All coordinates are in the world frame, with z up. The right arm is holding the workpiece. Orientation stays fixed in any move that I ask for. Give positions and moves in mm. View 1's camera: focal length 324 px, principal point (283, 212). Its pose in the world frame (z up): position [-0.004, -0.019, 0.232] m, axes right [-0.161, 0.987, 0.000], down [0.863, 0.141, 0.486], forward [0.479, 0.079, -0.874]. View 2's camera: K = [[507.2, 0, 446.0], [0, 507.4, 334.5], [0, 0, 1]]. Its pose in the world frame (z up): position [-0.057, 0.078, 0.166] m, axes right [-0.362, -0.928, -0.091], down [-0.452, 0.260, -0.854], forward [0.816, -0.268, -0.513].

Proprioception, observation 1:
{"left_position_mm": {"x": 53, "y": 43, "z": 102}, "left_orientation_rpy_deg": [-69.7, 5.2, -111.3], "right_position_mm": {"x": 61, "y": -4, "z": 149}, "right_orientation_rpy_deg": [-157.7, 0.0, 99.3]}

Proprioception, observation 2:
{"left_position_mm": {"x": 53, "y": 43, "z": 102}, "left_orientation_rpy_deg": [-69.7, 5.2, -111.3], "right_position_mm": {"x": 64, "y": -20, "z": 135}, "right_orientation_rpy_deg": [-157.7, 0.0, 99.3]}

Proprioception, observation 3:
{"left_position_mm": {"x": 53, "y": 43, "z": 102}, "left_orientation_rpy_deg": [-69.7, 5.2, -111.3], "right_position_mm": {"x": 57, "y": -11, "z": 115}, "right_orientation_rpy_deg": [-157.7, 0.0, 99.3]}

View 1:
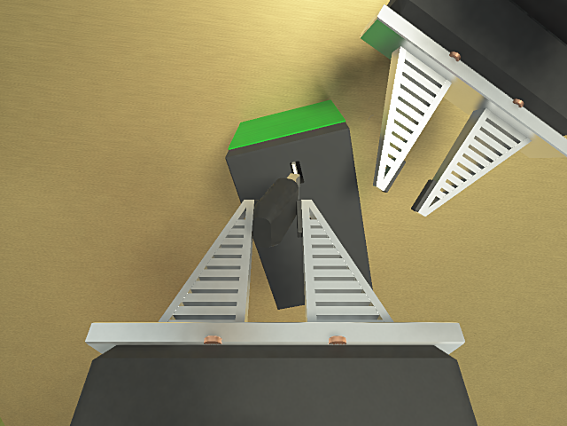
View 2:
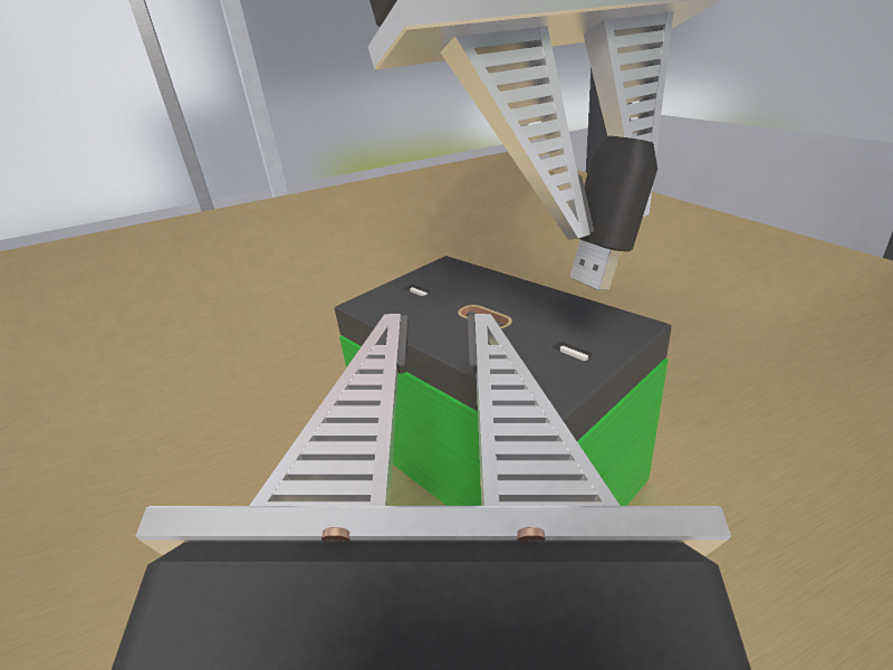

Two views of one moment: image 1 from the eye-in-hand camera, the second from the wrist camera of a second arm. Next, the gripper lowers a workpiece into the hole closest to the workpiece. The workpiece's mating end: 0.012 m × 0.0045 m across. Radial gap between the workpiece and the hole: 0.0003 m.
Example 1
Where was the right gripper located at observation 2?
{"x": 64, "y": -20, "z": 135}
